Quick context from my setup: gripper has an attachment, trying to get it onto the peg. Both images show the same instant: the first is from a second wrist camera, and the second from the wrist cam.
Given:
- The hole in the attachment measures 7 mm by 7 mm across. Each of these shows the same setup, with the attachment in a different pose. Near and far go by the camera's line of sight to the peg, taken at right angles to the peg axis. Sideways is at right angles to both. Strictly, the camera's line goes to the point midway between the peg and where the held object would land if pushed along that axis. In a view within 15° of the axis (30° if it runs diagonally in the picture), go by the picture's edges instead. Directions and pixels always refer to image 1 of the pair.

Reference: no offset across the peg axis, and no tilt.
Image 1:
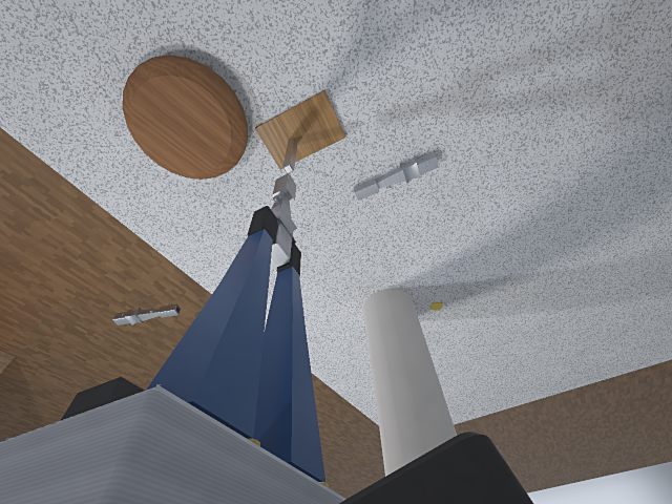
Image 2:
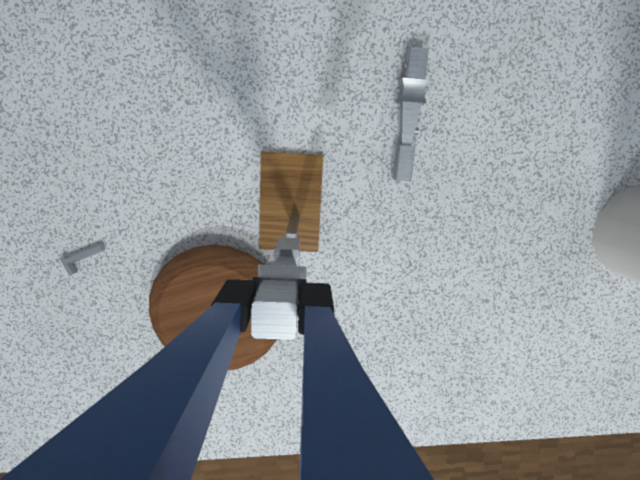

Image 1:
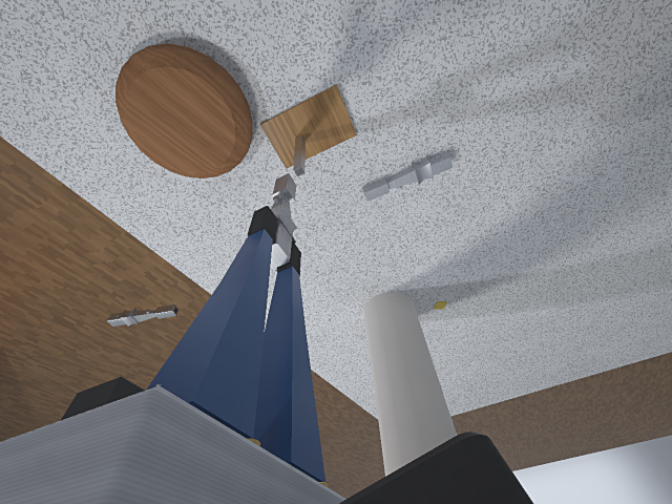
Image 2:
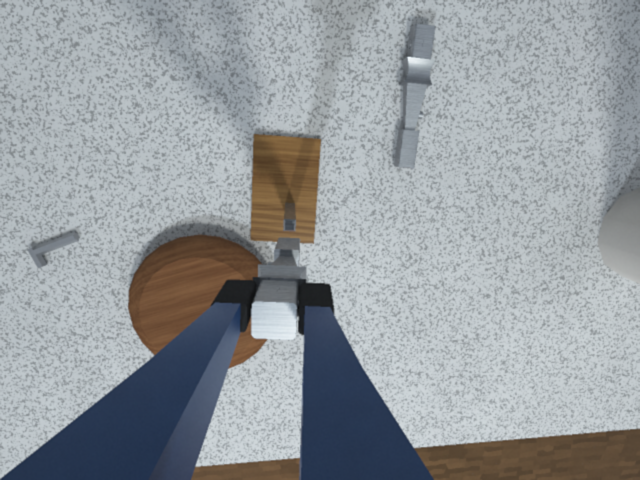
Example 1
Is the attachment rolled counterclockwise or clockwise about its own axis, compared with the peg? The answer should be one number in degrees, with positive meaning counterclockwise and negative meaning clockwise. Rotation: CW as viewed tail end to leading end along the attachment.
1

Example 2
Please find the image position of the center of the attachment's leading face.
[286, 182]

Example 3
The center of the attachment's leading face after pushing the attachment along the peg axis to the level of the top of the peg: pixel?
[286, 178]

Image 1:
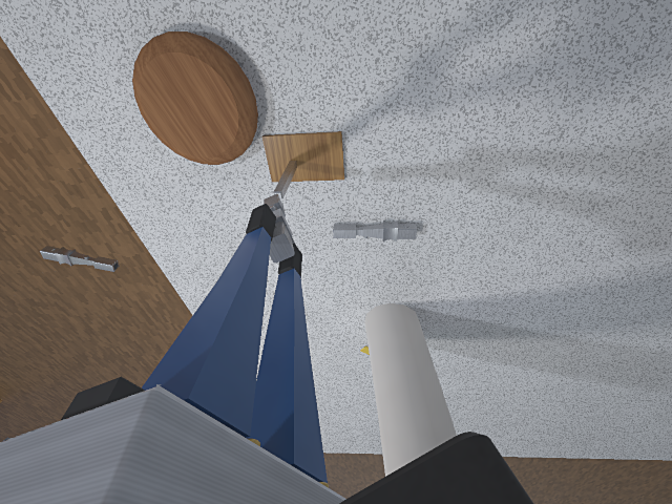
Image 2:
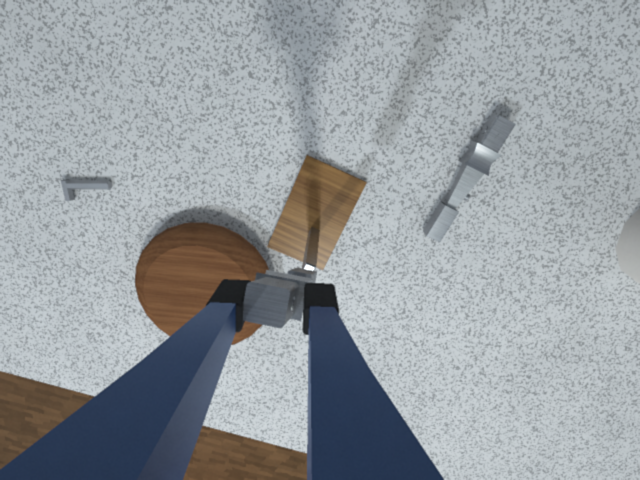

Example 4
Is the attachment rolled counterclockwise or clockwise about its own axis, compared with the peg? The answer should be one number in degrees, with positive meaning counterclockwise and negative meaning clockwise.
15

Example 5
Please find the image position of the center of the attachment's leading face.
[273, 203]

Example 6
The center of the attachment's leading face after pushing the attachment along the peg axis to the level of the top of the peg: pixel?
[278, 194]
